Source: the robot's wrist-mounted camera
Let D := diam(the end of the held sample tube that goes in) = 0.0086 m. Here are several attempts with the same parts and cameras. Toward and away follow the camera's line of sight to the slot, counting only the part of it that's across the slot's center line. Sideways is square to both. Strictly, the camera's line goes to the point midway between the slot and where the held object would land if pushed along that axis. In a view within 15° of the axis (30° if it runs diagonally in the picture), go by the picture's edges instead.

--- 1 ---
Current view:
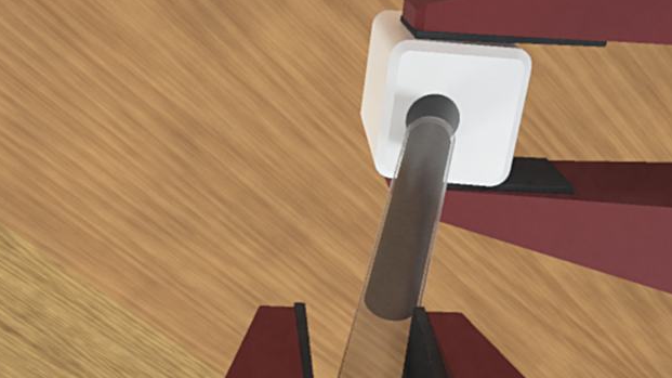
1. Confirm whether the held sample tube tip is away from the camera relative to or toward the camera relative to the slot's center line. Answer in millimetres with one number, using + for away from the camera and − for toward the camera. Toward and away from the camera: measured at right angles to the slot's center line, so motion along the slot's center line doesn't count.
1
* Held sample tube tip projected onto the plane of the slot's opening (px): [428, 130]
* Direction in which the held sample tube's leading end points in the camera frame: [0.30, -0.67, 0.68]

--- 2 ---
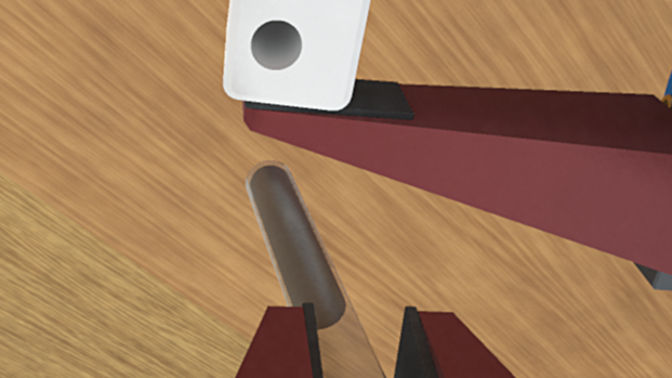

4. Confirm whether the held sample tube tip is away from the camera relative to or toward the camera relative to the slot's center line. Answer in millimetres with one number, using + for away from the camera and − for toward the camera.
21
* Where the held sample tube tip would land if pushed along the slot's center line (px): [266, 153]
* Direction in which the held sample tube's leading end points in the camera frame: [-0.16, -0.52, 0.84]

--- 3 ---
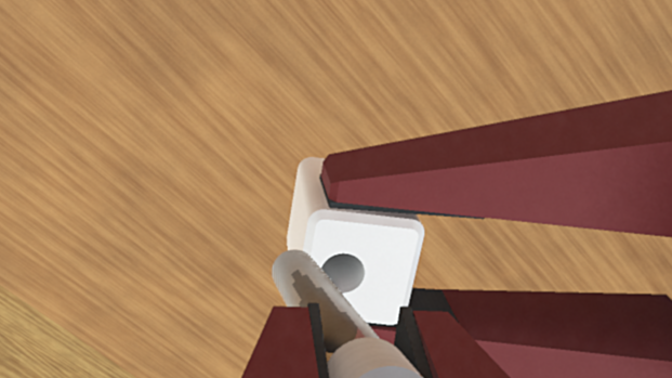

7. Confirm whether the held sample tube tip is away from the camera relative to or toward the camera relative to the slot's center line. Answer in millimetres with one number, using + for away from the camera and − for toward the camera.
-9
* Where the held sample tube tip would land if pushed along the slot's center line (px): [290, 242]
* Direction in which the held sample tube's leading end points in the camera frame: [-0.07, -0.17, 0.98]

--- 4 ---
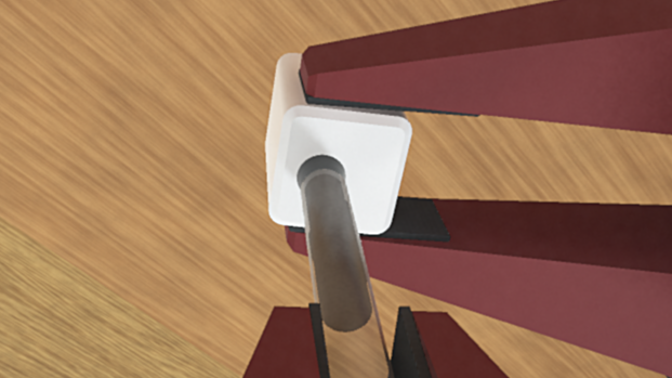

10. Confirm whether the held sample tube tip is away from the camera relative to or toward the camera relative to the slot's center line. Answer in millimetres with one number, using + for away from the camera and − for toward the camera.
0
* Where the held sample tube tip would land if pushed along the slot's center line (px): [321, 177]
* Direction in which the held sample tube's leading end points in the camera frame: [0.01, -0.49, 0.87]

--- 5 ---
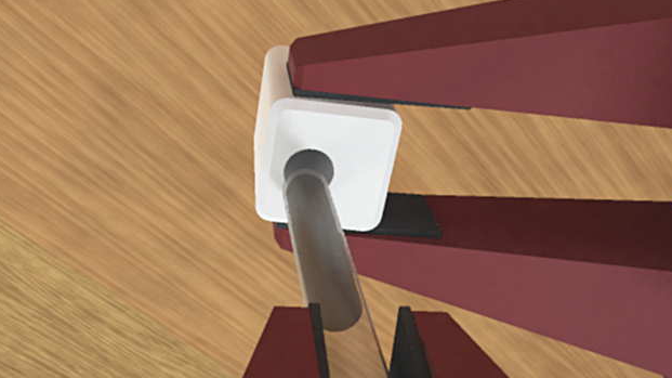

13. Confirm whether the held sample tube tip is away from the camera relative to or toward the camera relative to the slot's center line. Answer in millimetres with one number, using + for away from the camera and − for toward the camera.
2
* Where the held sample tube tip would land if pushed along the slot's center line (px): [304, 184]
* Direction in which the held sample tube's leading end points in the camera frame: [-0.04, -0.49, 0.87]

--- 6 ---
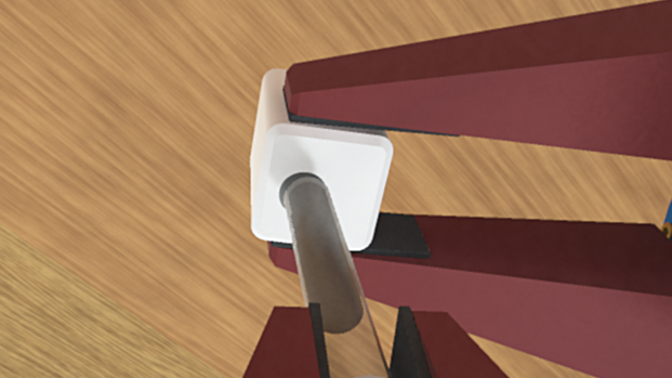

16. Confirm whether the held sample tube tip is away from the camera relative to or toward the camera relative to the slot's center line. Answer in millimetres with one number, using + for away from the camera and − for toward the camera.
-2
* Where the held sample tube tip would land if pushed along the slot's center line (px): [304, 185]
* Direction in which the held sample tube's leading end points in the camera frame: [-0.04, -0.46, 0.89]

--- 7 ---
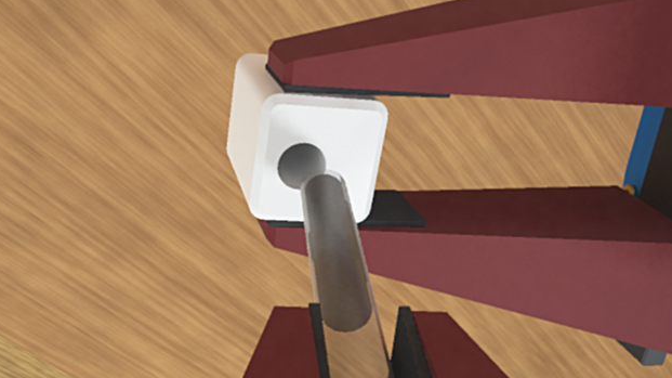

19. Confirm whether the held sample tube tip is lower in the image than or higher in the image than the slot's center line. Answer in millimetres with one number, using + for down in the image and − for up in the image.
3
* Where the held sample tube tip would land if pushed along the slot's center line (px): [317, 179]
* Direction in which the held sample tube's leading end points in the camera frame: [0.01, -0.49, 0.87]
